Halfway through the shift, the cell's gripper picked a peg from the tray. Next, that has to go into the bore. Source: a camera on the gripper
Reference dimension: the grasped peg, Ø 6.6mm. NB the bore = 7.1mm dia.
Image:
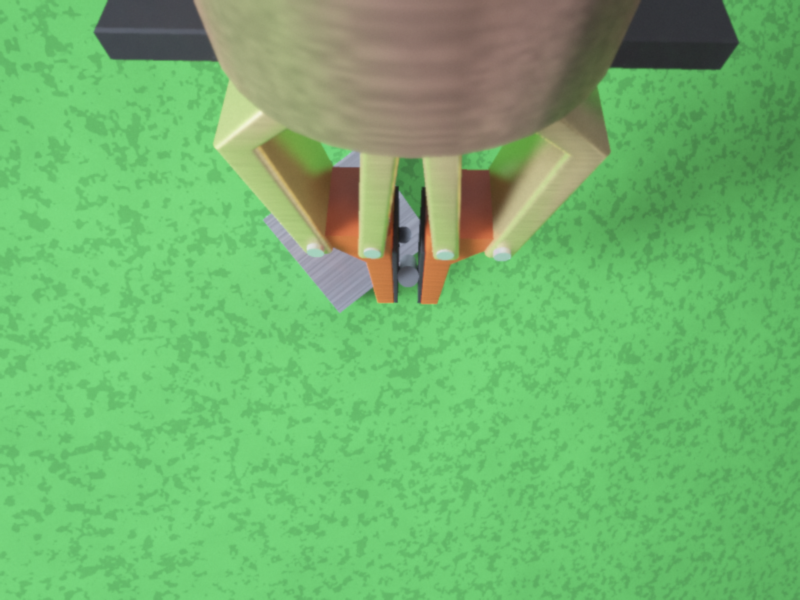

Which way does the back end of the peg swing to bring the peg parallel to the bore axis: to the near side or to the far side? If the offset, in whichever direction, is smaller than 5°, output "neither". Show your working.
Tip at (408, 262)
30 mm back along its center line: (408, 272)
If it were straight, that would be at (431, 273)
The difference has a component of 21.5 px to the near side
At about 2.87 px/mm, that's 21.5 / 2.87 = 7.5 mm
Its back end leans asin(7.5 / 30) = 14° that way, so its tip points to the far side
So: Far side
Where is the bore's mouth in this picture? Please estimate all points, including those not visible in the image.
(403, 234)
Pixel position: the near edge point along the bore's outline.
(395, 231)
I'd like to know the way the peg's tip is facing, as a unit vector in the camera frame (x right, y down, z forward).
[0.02, -0.19, 0.98]
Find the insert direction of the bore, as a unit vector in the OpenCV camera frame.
[-0.24, -0.21, 0.95]
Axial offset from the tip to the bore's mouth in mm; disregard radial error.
Unclear when looking along the axis: about 0 to 16 mm. A look from the side would settle it.
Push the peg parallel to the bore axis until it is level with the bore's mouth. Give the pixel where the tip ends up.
(401, 259)
